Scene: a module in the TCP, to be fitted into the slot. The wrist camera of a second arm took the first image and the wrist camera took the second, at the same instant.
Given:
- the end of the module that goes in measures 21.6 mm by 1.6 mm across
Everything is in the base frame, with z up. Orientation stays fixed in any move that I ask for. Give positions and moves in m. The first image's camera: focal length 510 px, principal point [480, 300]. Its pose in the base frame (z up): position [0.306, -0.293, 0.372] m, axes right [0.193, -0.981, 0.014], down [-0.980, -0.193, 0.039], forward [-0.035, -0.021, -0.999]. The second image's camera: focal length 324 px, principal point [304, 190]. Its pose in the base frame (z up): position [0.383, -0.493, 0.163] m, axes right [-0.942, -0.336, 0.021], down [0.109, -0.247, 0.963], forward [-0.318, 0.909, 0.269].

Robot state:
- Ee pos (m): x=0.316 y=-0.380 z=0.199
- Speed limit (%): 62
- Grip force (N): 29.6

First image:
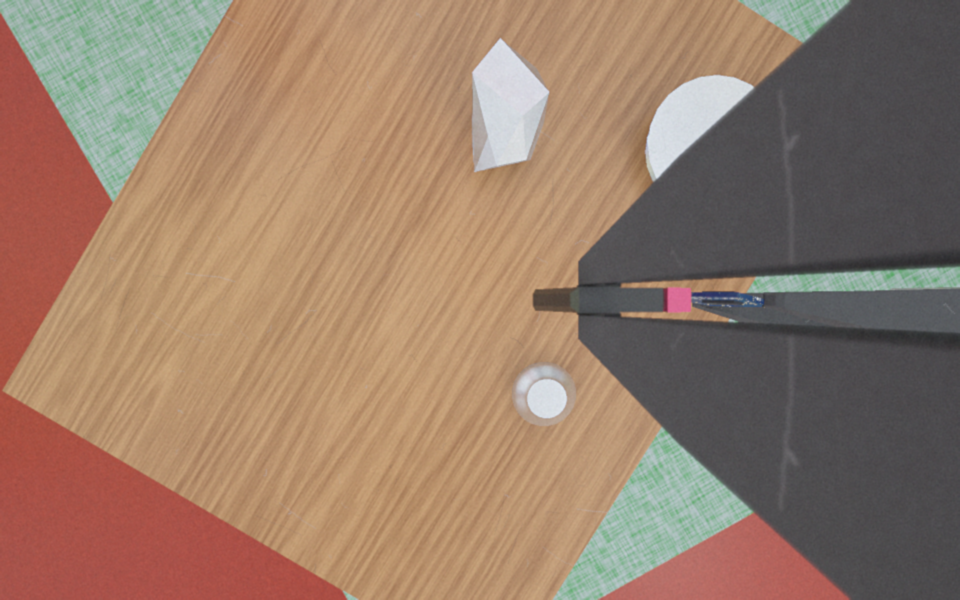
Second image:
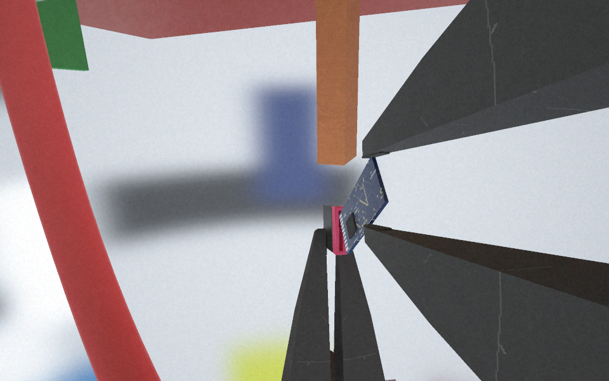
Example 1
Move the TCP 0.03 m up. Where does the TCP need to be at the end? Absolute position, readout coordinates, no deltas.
x=0.316 y=-0.380 z=0.229

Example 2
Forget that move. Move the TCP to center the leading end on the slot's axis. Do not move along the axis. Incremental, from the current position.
x=-0.002 y=0.000 z=0.000
